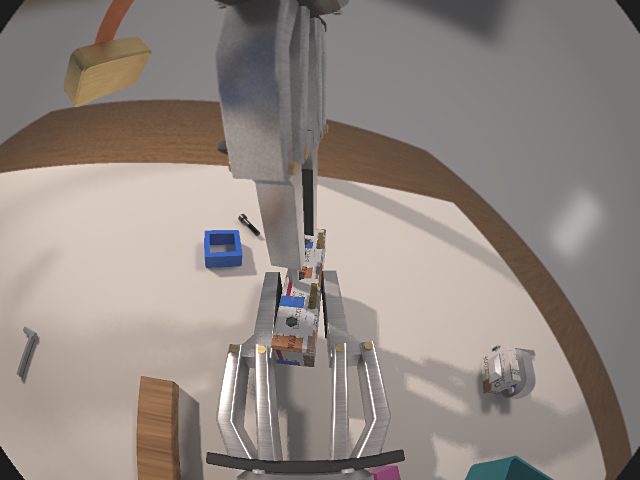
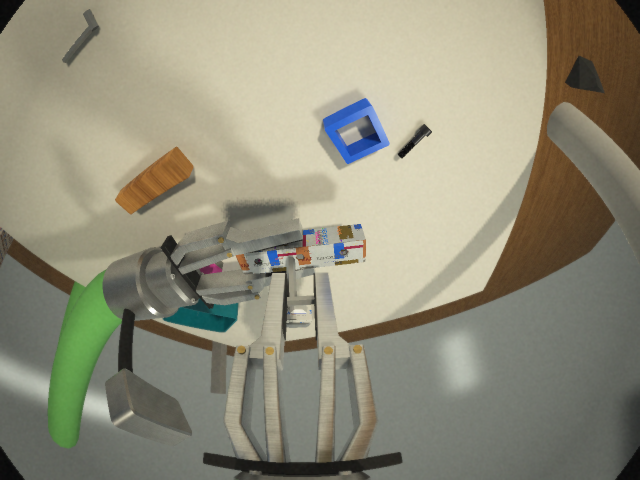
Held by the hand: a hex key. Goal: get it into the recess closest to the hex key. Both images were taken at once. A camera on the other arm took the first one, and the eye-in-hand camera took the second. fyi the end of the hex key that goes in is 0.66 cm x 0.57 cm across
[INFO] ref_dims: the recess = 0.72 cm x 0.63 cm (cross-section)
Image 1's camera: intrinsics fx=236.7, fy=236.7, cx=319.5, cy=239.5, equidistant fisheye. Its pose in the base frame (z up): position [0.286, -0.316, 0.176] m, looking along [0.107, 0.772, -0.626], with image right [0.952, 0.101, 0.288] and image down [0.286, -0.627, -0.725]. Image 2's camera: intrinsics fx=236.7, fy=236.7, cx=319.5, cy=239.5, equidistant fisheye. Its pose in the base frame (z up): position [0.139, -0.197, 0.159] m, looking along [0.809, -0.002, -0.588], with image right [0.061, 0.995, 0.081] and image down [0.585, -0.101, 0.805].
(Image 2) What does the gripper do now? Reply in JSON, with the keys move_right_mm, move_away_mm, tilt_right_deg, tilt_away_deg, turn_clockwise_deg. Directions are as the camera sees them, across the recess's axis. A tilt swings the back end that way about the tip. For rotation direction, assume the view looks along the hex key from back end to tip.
{"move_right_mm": 7.2, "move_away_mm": 0.8, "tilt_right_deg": -4, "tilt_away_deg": 0, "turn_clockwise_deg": -7}

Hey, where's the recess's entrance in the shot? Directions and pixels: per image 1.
(299, 275)

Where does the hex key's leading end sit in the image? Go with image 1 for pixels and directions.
(294, 280)

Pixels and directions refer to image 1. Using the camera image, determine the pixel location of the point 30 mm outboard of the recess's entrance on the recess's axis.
(296, 240)

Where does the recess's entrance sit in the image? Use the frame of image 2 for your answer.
(300, 257)

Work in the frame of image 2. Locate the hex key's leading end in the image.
(290, 259)

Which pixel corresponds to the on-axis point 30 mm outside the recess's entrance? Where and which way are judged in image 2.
(299, 286)

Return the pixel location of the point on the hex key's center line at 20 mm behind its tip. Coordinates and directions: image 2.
(291, 278)

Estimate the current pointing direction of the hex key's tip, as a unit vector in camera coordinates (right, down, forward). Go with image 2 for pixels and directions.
[-0.11, -0.61, 0.78]

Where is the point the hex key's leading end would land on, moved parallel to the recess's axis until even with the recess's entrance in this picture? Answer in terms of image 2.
(291, 256)

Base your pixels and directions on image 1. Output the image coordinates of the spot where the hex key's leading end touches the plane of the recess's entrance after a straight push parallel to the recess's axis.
(294, 283)
